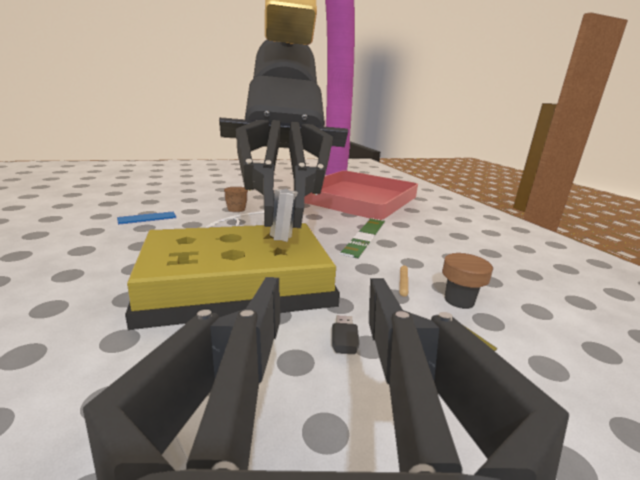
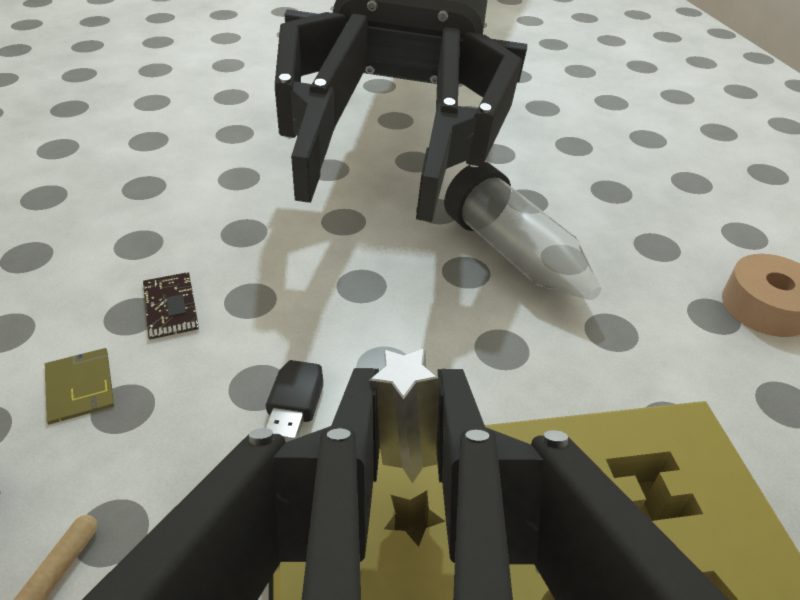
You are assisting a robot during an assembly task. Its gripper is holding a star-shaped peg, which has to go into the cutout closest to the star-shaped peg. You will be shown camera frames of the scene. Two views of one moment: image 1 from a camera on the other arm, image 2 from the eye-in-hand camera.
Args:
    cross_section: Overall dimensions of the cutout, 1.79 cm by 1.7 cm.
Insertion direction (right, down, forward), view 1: [-0.06, 0.92, 0.39]
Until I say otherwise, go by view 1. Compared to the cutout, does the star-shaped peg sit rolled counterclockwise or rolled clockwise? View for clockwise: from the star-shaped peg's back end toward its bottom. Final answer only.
Clockwise
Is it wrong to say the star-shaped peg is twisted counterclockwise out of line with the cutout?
Yes
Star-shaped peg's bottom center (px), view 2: (412, 456)
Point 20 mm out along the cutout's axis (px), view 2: (416, 478)
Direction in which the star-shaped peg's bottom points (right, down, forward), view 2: [0.07, 0.73, 0.68]
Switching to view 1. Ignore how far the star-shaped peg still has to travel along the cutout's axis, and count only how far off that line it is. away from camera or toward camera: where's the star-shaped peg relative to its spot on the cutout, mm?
toward camera, 9.2 mm
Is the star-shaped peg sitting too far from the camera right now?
No
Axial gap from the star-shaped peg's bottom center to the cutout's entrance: 16.2 mm
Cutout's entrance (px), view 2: (413, 515)
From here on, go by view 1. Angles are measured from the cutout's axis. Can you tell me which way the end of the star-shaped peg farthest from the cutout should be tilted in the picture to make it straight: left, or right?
Left
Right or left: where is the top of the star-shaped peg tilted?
right
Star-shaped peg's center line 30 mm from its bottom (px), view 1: (285, 200)
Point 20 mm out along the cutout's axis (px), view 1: (279, 228)
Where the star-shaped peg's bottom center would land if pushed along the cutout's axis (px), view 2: (410, 487)
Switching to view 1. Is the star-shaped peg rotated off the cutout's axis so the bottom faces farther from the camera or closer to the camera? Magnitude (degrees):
0°
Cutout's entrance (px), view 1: (279, 251)
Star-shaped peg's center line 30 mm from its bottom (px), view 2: (405, 388)
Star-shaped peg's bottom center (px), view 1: (280, 237)
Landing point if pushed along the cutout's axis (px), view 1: (280, 256)
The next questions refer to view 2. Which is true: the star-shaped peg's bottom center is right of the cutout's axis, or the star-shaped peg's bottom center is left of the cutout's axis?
Left
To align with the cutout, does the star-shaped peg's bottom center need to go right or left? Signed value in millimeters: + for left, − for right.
-1.5
